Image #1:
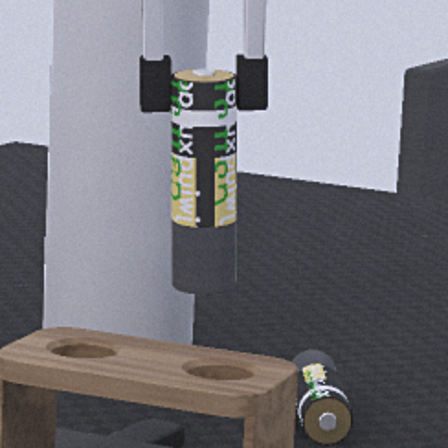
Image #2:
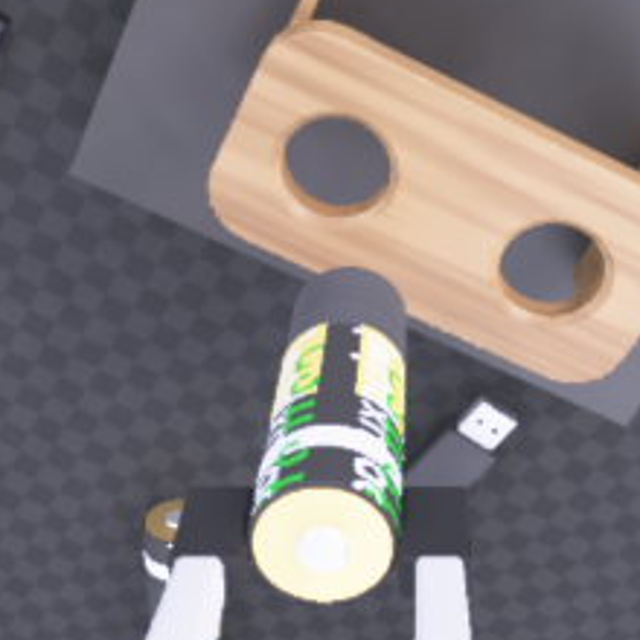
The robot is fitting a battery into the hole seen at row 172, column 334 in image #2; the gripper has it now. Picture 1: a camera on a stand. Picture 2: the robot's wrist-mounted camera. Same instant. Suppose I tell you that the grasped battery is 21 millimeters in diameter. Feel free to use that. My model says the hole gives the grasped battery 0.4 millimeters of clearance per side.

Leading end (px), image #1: (204, 285)
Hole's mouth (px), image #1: (221, 368)
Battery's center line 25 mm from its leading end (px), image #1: (204, 211)
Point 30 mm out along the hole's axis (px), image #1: (225, 277)
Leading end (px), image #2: (350, 316)
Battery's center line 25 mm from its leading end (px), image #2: (342, 383)
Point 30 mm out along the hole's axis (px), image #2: (314, 244)
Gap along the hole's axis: 22.8 mm
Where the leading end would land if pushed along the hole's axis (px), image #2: (362, 258)
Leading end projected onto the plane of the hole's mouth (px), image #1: (200, 352)
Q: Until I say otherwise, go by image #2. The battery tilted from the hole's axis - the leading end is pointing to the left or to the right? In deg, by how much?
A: 2 degrees left
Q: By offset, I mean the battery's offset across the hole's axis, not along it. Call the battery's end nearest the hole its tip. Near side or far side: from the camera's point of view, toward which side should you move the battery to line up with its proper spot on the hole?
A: Near side
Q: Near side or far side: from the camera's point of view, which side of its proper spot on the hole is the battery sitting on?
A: Far side
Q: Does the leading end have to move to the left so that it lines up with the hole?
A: Yes
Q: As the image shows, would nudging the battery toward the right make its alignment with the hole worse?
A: Yes
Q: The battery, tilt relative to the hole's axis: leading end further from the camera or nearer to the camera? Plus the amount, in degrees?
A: 5 degrees further
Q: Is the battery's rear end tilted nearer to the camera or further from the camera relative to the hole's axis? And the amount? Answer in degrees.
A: 5 degrees nearer
